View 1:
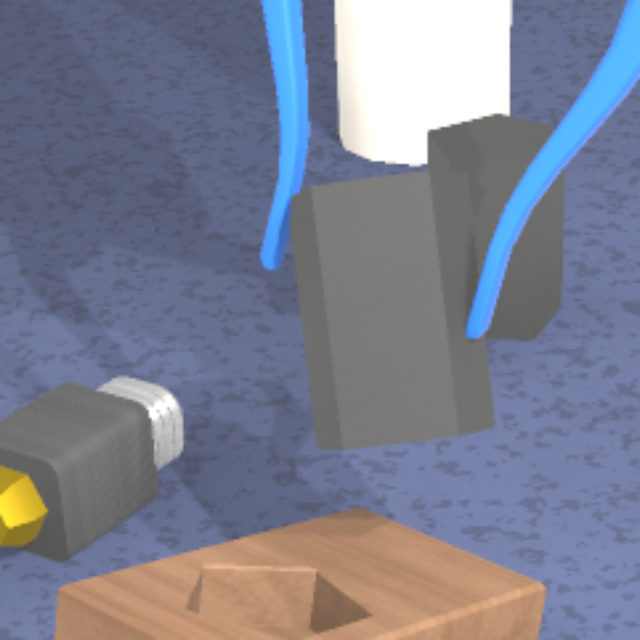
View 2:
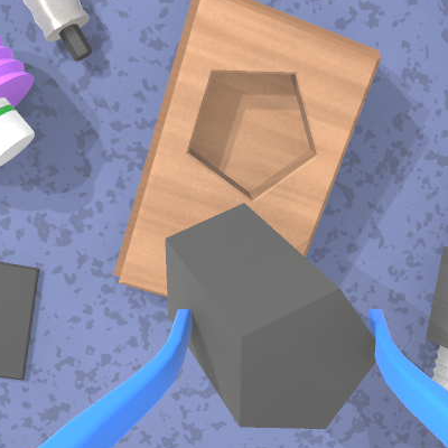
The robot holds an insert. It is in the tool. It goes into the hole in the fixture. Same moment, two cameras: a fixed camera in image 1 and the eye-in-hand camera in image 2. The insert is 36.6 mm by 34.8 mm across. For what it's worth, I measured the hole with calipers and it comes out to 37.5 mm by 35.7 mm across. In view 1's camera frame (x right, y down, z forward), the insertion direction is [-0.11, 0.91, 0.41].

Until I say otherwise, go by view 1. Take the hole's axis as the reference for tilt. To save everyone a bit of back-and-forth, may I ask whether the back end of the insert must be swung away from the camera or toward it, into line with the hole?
Toward

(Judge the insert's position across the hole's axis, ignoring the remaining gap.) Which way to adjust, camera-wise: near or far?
Near.

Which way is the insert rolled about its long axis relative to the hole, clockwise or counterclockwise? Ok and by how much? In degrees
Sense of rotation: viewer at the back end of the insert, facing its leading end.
Counterclockwise, 19.6°

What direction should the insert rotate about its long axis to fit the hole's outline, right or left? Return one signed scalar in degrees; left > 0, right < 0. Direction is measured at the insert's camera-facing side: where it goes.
19.6

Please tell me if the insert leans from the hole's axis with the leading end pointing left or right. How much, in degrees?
Right, 14.2°
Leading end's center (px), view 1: [404, 439]
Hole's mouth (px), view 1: [274, 598]
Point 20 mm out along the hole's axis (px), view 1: [286, 502]
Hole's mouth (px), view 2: [253, 132]
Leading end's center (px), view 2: [222, 269]
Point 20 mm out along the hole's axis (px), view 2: [259, 141]
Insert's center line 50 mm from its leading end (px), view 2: [306, 366]
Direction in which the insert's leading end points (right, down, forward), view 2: [-0.42, -0.49, 0.76]
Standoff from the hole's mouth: 26.9 mm
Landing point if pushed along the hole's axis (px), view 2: [219, 243]
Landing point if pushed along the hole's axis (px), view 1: [387, 563]
